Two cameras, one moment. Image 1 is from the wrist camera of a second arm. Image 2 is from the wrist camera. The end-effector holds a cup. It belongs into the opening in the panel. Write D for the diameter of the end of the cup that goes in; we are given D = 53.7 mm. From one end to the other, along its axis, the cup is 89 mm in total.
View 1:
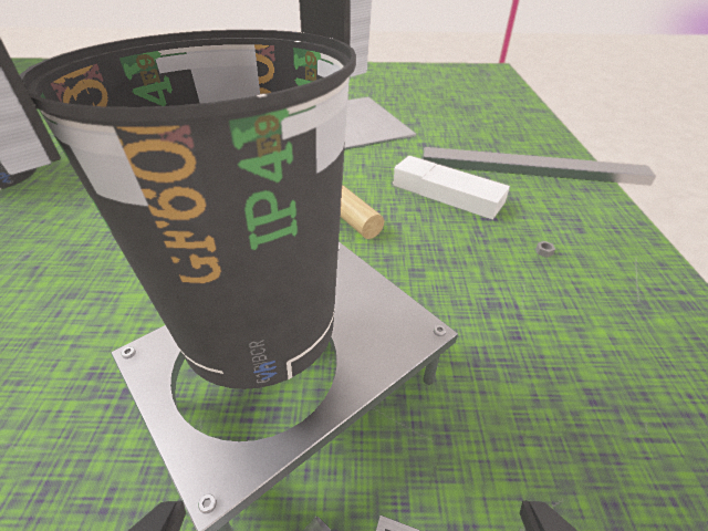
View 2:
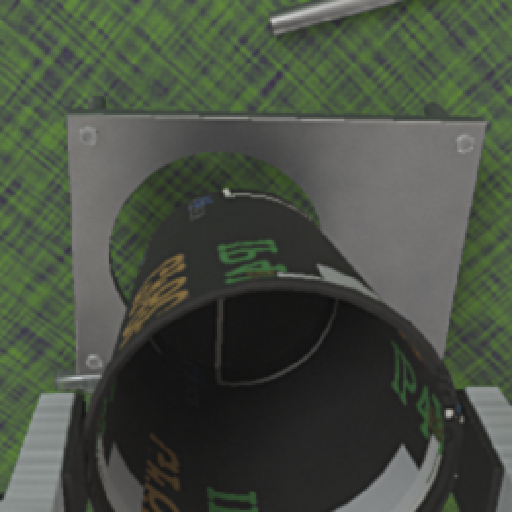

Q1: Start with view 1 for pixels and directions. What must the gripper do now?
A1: Swing the cup's back end 3.1° closer to the camera, pivoting on its tip. Move the cup 4 mm left. Then slide it straight in.
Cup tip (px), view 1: (259, 325)
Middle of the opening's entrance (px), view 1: (256, 362)
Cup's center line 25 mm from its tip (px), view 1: (247, 272)
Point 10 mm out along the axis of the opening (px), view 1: (252, 346)
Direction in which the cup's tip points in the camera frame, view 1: [0.01, 0.78, 0.62]
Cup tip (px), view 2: (235, 283)
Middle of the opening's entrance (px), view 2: (216, 257)
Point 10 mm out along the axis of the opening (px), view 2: (217, 271)
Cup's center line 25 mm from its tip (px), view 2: (243, 320)
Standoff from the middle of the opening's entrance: 18 mm
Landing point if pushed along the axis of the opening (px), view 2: (232, 257)
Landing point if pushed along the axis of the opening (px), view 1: (266, 355)
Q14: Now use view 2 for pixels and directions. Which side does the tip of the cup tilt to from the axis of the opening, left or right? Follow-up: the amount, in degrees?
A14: 1.4° left
